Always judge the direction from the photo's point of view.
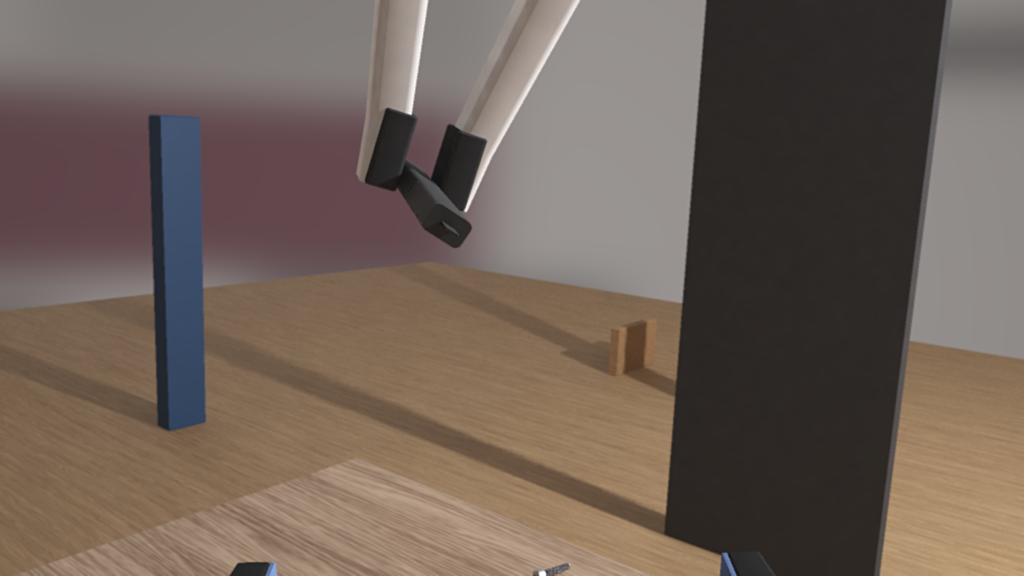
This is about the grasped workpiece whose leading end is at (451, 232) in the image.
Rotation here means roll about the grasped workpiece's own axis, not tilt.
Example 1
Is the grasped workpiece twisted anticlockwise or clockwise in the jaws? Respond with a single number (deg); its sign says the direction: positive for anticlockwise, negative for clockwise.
-17
